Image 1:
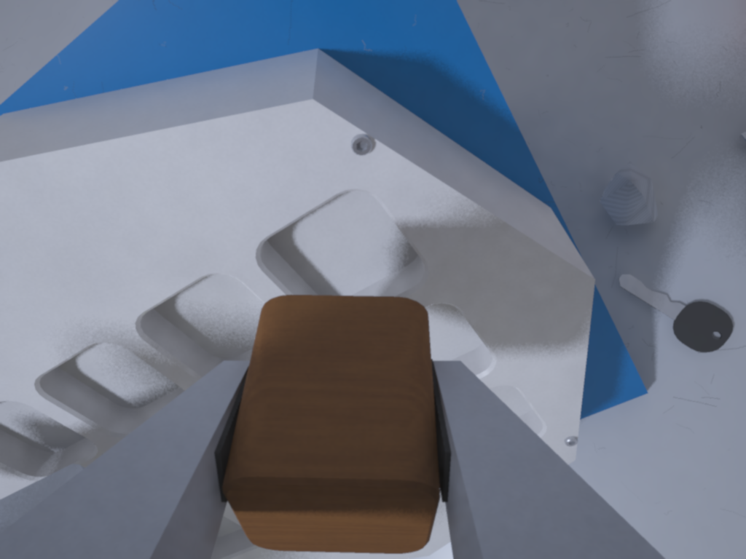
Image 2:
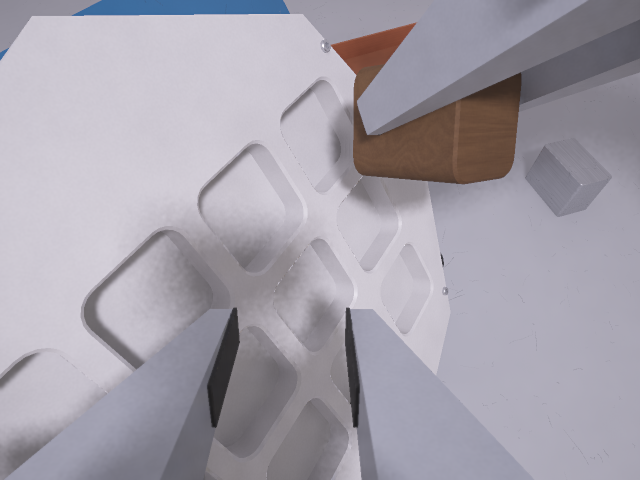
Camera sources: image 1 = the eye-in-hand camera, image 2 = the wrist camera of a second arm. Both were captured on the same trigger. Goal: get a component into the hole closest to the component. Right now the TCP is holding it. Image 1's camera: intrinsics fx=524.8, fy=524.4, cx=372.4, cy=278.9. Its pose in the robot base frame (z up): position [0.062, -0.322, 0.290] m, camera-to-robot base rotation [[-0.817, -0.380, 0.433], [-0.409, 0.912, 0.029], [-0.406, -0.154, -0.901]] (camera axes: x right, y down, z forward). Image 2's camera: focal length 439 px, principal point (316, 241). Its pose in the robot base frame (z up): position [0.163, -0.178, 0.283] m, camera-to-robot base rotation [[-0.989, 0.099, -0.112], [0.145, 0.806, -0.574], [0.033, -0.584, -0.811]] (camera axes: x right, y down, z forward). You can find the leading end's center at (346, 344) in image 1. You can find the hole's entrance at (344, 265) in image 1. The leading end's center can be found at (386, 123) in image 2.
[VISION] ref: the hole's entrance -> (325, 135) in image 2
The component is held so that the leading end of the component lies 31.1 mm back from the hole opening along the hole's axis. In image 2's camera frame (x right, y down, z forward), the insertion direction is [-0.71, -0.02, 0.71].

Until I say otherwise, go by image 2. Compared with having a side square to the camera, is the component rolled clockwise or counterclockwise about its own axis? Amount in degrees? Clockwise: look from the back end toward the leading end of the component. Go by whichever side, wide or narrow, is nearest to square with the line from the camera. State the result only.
clockwise, 1.2°
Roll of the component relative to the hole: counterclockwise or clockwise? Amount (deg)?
clockwise, 32.7°
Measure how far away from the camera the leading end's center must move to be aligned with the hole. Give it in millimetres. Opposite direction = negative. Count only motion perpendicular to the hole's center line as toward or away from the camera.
-0.3
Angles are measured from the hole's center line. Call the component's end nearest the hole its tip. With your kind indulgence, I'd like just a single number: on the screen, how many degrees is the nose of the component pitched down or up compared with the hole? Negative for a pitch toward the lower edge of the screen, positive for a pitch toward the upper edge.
+7.9°
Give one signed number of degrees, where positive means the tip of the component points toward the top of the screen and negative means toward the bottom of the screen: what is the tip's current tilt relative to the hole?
7.9
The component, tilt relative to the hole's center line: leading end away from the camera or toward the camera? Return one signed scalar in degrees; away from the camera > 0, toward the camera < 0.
5.4
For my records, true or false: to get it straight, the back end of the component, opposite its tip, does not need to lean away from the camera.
False
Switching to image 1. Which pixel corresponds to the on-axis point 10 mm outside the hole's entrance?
(344, 288)
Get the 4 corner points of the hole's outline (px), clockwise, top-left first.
(248, 252), (363, 182), (434, 278), (329, 333)
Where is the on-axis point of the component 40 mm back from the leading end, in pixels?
(334, 520)
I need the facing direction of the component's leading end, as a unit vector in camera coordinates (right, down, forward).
[0.02, -0.73, 0.68]
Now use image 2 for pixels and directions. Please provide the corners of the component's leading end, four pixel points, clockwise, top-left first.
(353, 68), (417, 76), (413, 168), (352, 174)
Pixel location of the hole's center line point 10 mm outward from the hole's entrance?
(343, 132)
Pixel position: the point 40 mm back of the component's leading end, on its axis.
(489, 120)
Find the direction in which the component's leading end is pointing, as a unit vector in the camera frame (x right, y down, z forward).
[-0.66, -0.17, 0.73]
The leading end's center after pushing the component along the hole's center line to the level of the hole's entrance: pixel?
(325, 136)
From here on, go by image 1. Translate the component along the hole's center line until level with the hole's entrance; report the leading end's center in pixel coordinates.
(345, 266)
